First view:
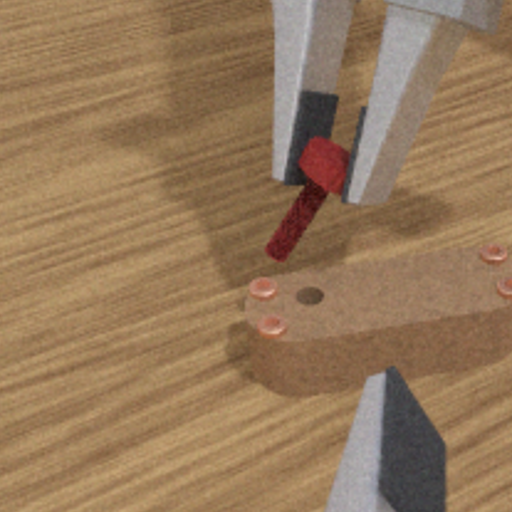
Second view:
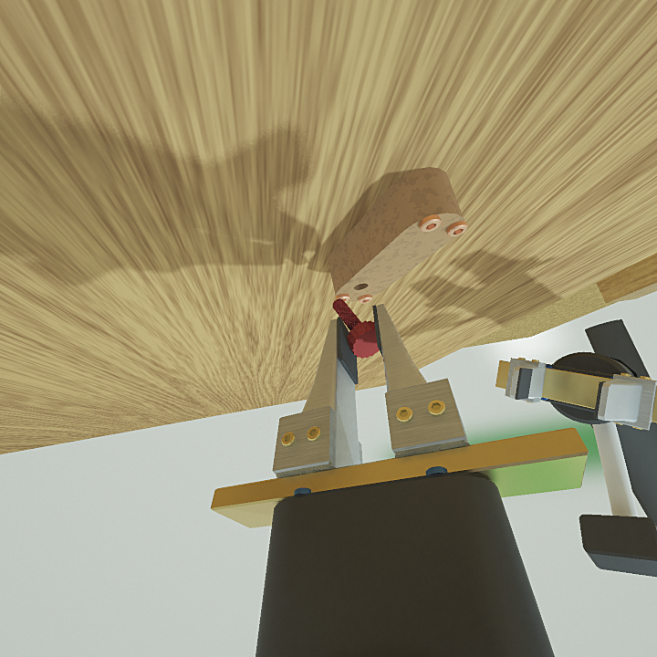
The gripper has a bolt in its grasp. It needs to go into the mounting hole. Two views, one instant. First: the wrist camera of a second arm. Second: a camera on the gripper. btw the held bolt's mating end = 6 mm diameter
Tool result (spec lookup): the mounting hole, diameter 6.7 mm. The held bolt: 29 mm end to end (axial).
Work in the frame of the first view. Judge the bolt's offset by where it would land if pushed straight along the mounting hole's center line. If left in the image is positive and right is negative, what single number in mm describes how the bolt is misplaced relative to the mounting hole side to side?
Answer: +7.3 mm

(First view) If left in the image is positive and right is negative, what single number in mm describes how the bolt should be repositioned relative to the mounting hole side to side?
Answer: -7.3 mm

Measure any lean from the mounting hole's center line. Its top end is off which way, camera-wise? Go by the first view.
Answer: Away from the camera.

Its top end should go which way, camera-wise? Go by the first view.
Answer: Toward the camera.

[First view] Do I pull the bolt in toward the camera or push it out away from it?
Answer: Pull it in toward the camera, 9.1 mm.

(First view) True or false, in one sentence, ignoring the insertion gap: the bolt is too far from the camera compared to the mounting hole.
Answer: True, it is too far from the camera.

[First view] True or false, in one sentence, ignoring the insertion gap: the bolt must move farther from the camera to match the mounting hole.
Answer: False, it must not move farther from the camera.

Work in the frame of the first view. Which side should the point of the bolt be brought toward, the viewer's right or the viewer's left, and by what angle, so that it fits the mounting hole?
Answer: The viewer's right, 34°

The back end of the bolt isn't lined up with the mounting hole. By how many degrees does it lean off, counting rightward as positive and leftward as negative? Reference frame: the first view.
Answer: +34°

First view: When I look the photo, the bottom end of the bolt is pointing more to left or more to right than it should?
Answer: left
